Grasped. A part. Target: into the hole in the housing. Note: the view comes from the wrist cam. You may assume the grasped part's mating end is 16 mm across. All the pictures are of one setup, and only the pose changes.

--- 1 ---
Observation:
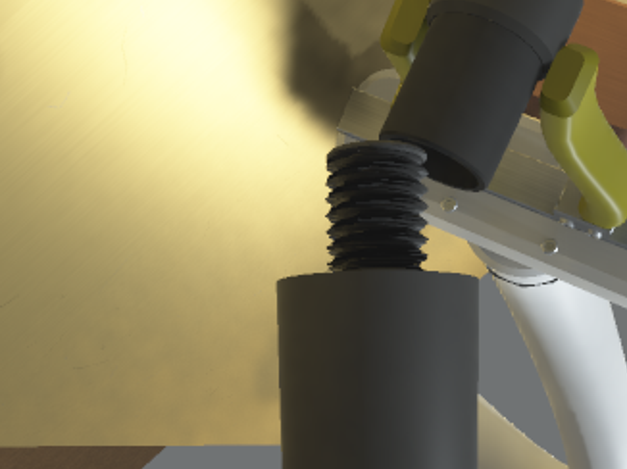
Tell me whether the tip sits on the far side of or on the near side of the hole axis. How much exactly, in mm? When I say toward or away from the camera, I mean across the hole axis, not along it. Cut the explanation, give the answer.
near side, 7.8 mm

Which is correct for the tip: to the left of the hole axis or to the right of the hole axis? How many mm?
left, 8.7 mm

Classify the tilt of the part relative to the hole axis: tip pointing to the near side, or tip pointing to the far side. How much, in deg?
far side, 2°

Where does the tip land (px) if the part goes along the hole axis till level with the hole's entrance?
(388, 127)

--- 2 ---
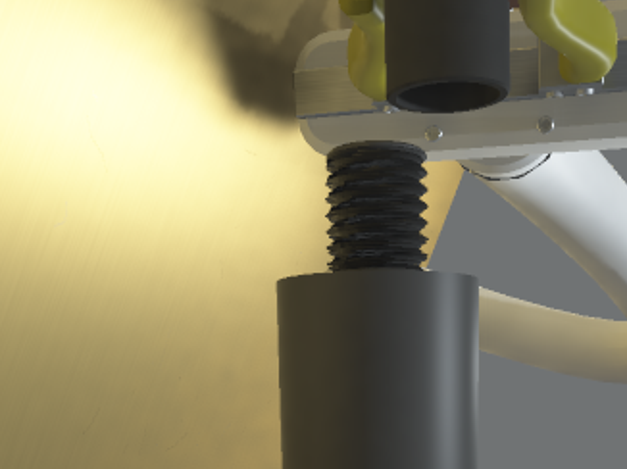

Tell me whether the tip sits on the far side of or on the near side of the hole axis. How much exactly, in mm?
near side, 7.5 mm

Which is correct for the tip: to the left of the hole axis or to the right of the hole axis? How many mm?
left, 11.4 mm

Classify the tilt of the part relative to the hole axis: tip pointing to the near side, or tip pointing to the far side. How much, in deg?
far side, 3°

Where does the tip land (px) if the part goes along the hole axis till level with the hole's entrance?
(374, 87)

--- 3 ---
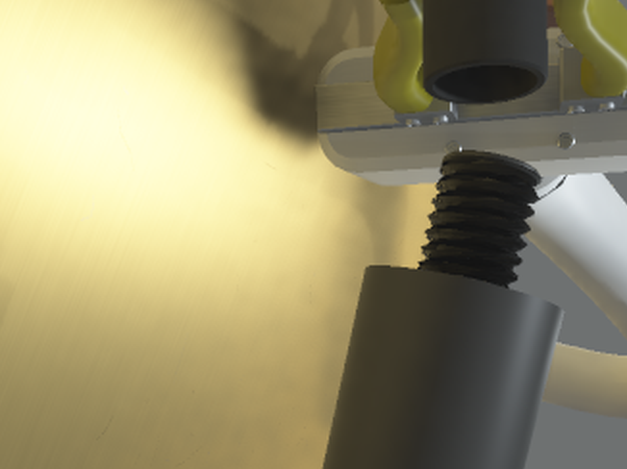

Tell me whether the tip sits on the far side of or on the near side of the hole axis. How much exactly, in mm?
near side, 5.9 mm

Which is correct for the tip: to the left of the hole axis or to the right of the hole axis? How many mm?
right, 1.0 mm

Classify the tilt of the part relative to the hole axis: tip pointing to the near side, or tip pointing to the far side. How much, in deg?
far side, 3°

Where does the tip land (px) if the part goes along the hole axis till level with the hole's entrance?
(491, 71)

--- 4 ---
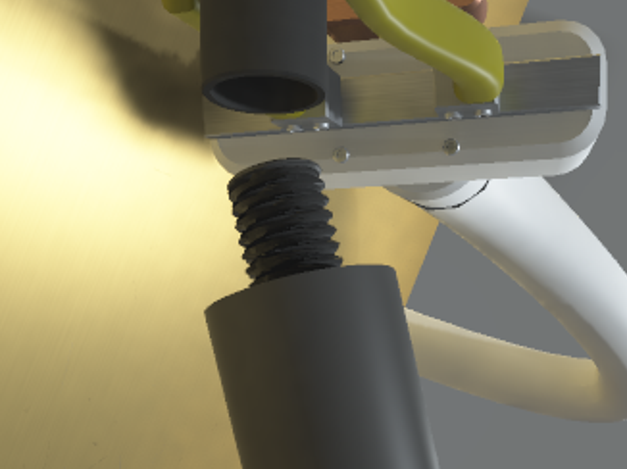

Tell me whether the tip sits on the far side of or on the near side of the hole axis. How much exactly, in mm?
far side, 2.3 mm

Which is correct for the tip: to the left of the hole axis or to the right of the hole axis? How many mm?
right, 1.2 mm

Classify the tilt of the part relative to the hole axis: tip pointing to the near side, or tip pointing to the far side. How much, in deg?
far side, 6°

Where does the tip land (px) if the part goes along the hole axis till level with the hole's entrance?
(272, 100)

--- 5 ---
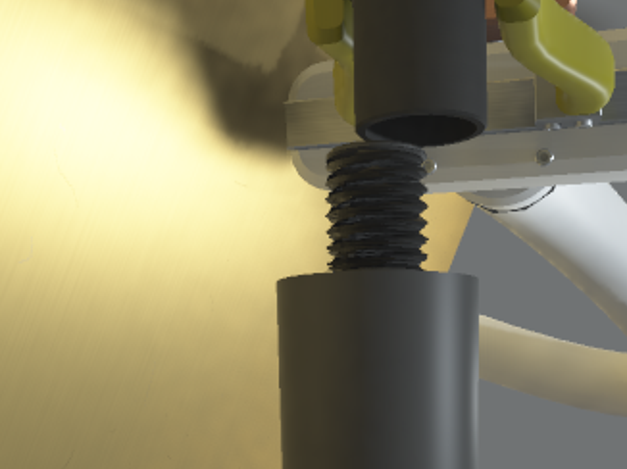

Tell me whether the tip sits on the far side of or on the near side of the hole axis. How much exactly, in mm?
far side, 2.0 mm

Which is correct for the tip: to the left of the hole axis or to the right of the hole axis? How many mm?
left, 6.8 mm

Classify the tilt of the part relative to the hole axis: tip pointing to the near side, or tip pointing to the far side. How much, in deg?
far side, 1°

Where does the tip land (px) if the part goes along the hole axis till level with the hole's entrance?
(375, 136)

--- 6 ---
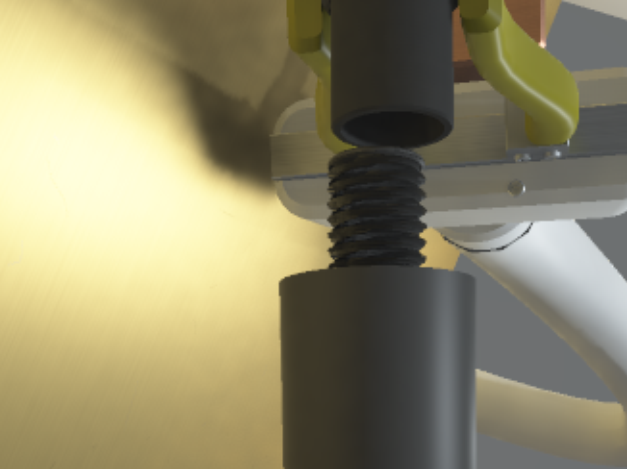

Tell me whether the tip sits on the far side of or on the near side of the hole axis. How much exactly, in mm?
near side, 1.6 mm

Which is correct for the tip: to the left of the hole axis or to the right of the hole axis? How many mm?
left, 2.7 mm

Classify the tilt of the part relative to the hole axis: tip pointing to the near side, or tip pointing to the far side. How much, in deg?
0°

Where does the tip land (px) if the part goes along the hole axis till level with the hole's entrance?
(376, 127)

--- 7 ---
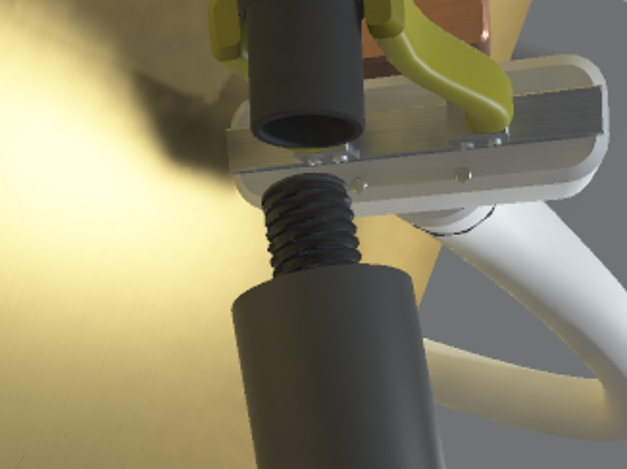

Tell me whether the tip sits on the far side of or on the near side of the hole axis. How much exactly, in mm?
far side, 1.3 mm

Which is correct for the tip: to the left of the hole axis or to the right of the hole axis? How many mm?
left, 1.0 mm

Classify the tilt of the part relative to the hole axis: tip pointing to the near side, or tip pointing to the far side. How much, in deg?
far side, 11°

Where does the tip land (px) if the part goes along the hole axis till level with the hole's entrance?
(302, 134)

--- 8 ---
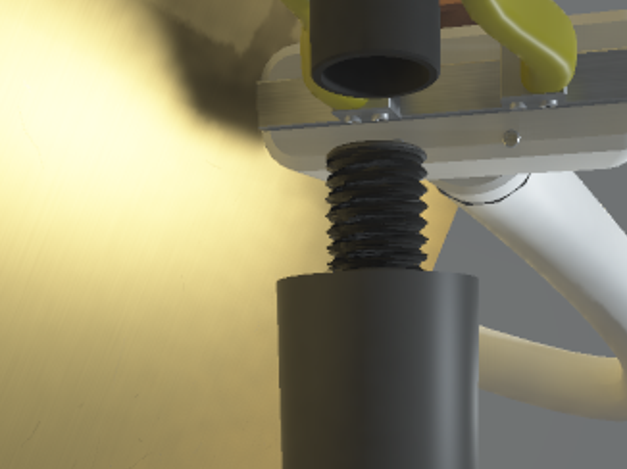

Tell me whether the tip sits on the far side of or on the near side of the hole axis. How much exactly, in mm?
0.0 mm

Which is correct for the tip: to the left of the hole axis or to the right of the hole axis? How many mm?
0.0 mm

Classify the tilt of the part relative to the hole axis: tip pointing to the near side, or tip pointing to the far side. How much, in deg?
0°

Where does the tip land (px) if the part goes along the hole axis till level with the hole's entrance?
(375, 77)
